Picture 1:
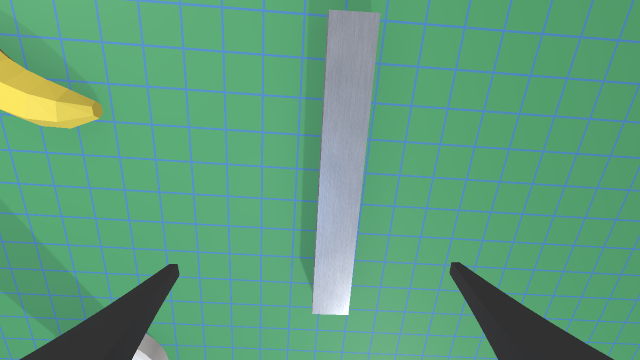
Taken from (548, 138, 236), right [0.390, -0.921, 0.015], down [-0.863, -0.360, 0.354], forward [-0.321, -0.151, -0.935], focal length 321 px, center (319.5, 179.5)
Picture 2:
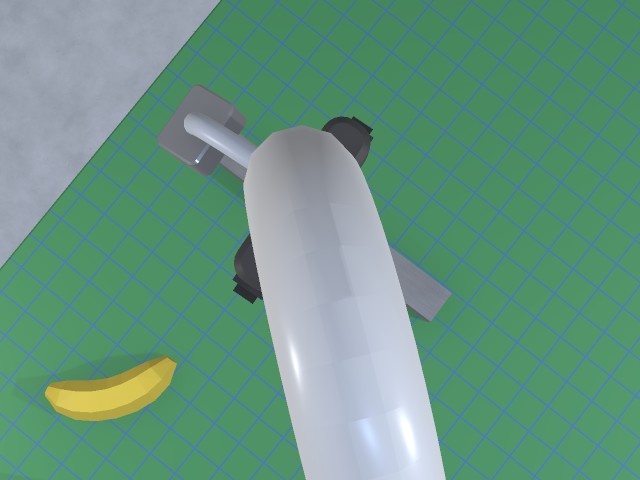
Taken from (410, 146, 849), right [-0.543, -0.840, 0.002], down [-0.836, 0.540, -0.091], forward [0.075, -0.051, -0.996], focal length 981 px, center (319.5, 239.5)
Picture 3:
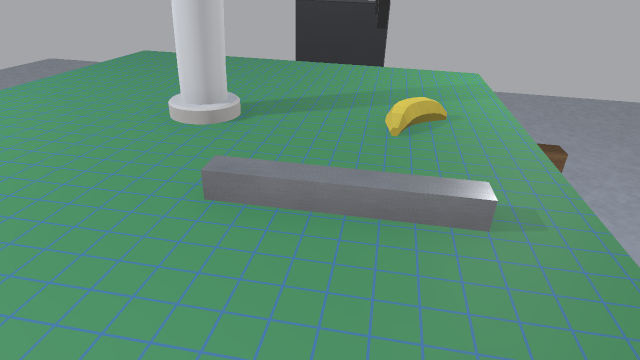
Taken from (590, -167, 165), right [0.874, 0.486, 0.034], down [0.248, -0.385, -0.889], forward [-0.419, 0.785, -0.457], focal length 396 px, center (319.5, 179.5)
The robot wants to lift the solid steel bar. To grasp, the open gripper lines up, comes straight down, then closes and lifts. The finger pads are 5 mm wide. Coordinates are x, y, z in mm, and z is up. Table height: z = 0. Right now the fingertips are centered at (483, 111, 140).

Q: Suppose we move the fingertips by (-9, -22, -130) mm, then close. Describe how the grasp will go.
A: It's held firmly, and lifts cleanly.

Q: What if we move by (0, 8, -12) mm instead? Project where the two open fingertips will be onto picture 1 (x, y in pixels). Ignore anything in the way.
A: (171, 244) and (421, 242)

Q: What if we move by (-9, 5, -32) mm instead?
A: (190, 237) and (403, 236)
